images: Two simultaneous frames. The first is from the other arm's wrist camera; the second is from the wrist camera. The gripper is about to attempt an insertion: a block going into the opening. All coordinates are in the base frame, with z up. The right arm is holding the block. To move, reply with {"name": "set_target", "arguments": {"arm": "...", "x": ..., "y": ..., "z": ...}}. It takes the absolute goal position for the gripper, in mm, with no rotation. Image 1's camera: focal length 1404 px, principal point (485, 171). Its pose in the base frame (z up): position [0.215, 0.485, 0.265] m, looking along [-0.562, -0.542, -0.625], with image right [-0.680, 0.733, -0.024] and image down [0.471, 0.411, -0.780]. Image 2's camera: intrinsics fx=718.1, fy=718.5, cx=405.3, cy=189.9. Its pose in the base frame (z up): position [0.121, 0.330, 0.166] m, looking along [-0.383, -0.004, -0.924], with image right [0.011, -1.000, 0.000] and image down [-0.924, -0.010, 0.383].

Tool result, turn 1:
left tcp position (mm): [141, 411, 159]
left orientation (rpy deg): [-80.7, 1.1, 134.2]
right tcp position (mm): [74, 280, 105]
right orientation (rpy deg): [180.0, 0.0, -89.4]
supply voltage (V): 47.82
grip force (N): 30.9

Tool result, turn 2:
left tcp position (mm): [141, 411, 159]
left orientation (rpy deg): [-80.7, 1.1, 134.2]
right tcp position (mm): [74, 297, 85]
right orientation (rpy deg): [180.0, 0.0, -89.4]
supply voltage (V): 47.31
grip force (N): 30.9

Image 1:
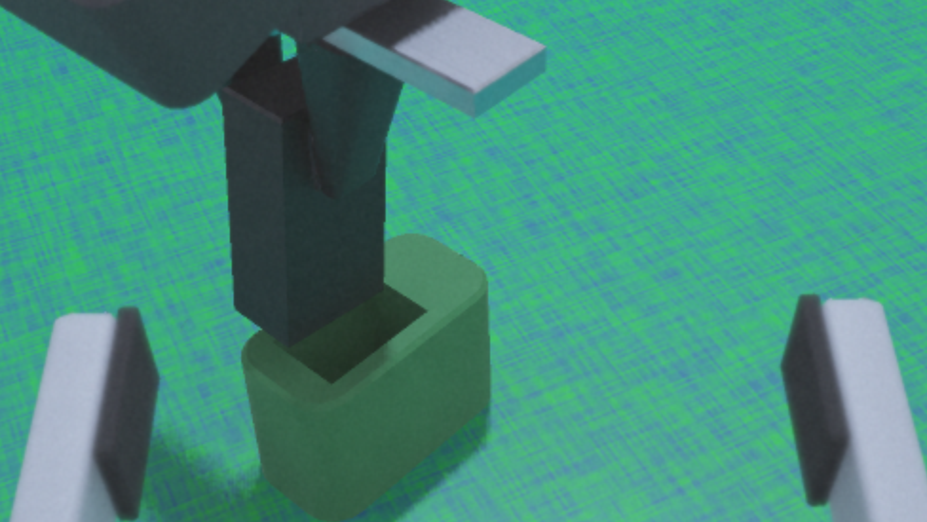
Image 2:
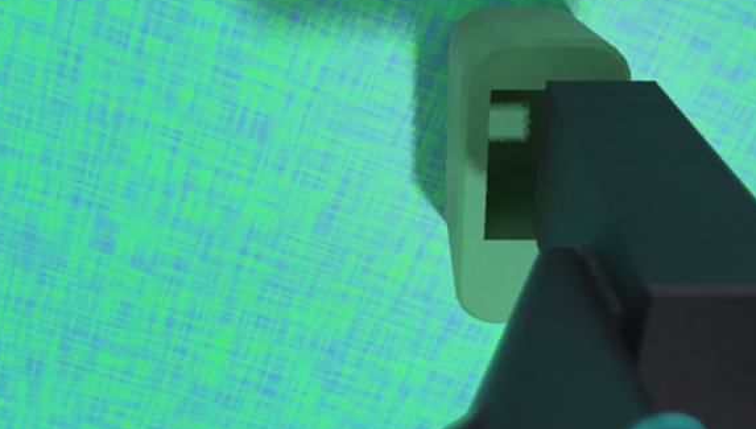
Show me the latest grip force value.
30.9 N
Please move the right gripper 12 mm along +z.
{"name": "set_target", "arguments": {"arm": "right", "x": 74, "y": 297, "z": 97}}
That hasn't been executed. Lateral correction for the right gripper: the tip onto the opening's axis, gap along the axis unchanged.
{"name": "set_target", "arguments": {"arm": "right", "x": 69, "y": 304, "z": 85}}
